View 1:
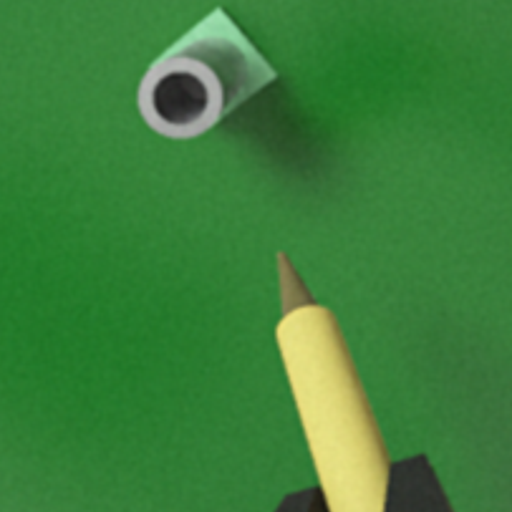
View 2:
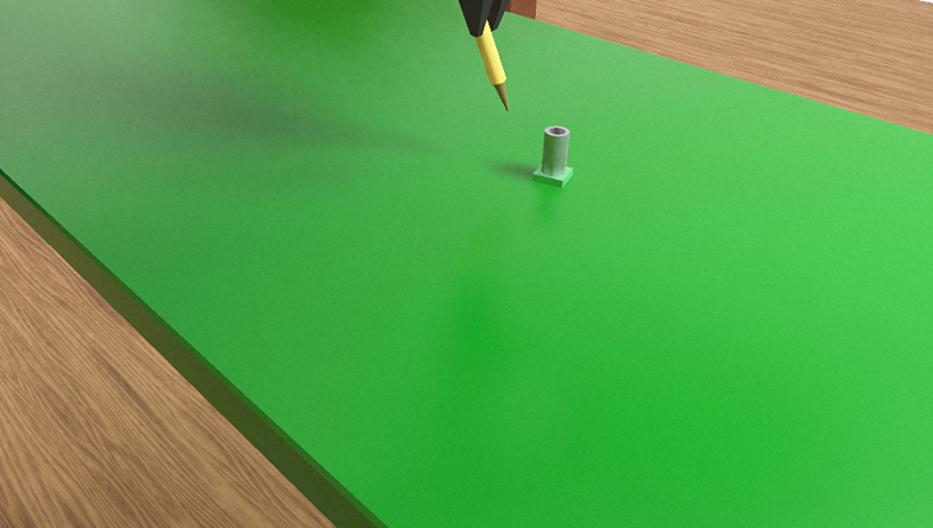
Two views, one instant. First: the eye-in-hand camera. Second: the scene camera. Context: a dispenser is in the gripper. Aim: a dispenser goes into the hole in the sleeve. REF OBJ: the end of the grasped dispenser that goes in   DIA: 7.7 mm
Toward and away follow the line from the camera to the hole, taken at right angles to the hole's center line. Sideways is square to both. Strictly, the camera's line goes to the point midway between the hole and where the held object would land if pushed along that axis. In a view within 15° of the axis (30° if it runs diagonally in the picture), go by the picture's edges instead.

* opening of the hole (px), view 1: [179, 98]
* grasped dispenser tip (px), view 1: [281, 254]
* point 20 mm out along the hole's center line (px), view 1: [147, 128]
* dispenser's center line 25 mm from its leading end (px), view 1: [311, 342]
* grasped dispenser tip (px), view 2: [508, 110]
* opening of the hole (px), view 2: [557, 131]
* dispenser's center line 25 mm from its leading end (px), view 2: [496, 76]
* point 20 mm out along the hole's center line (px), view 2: [560, 101]
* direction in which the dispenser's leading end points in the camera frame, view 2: [0.33, 0.80, 0.50]
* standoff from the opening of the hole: 5.2 mm
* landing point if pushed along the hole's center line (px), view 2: [507, 118]
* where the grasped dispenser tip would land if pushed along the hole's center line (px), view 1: [284, 243]
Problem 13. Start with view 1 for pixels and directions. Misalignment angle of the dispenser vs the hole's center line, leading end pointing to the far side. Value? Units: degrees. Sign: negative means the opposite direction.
-1
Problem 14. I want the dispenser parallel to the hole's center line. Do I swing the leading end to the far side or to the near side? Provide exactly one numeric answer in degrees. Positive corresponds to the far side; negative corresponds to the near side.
1
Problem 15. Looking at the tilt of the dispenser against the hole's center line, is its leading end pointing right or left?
left
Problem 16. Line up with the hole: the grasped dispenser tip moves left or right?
left
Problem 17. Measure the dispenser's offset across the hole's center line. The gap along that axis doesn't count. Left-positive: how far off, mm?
-31.7 mm
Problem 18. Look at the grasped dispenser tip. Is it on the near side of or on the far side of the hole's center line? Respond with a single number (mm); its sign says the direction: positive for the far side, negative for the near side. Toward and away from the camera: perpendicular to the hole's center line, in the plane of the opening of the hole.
18.8
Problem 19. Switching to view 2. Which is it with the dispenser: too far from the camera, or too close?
Too far from the camera, 16.2 mm.
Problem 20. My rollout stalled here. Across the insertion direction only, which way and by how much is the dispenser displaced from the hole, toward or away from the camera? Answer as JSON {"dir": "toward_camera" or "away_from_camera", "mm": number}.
{"dir": "away_from_camera", "mm": 16.2}
